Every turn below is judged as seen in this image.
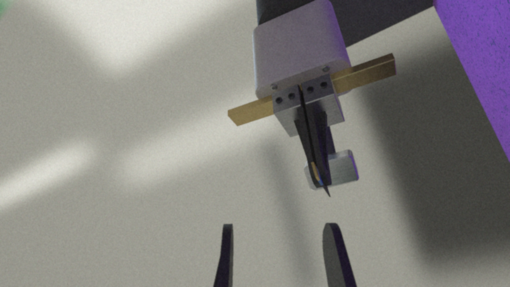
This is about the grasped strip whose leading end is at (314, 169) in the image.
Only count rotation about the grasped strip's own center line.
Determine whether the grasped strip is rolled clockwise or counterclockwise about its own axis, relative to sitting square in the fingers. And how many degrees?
counterclockwise, 7°
